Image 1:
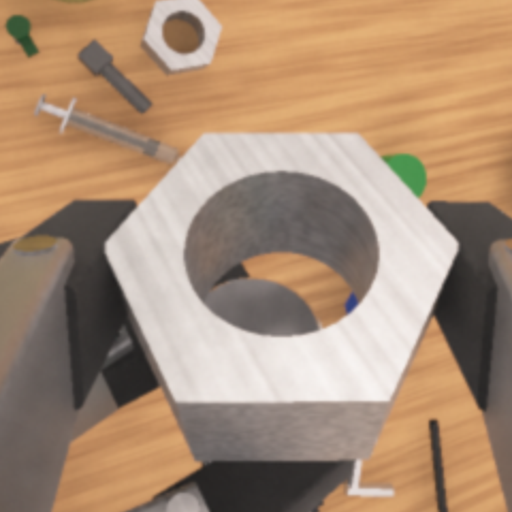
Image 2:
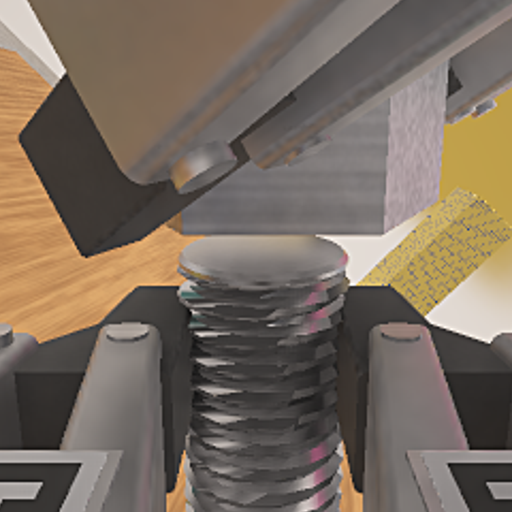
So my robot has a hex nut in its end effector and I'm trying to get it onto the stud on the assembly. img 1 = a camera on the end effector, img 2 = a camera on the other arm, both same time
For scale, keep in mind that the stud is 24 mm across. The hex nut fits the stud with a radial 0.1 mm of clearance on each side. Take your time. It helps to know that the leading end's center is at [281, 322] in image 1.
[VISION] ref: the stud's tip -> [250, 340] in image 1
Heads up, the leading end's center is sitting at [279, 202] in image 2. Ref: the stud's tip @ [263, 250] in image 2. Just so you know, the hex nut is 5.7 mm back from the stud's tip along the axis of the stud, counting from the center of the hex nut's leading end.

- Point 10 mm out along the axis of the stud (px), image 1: [248, 309]
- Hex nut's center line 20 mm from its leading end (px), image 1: [281, 247]
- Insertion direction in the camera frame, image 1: [-0.01, 0.67, 0.74]
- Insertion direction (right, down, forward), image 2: [0.00, 0.96, 0.28]
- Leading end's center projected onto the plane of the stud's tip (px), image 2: [278, 242]
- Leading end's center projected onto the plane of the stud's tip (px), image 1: [281, 339]

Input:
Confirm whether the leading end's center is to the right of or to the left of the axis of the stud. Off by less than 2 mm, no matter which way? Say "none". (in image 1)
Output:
Right

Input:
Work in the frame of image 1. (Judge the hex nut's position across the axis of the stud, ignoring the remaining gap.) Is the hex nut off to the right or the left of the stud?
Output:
It's off to the right.
